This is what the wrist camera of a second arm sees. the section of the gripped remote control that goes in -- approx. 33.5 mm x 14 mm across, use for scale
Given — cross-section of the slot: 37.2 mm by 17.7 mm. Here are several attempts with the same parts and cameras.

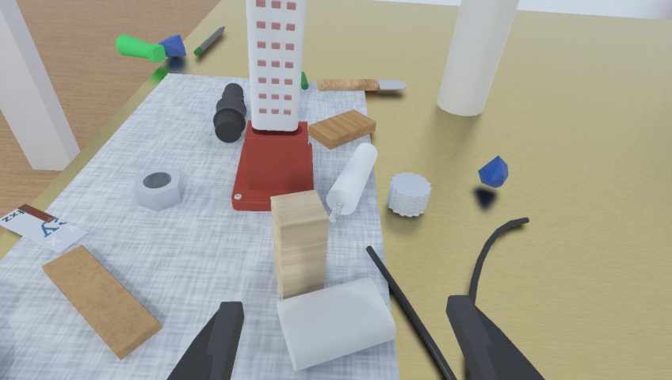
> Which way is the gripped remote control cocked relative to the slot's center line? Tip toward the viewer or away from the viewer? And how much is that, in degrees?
Away, 10°

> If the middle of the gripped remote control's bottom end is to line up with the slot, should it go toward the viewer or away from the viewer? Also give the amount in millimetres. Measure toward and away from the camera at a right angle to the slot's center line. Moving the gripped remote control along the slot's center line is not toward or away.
Away, 3 mm
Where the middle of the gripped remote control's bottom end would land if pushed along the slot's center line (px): (275, 131)

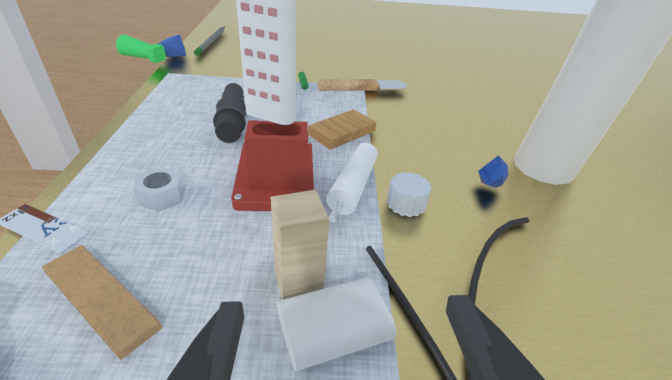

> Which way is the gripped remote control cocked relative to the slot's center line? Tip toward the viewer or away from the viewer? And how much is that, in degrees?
0°

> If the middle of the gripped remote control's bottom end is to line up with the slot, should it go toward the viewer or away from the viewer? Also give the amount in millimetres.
Away, 29 mm
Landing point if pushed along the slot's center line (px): (272, 150)
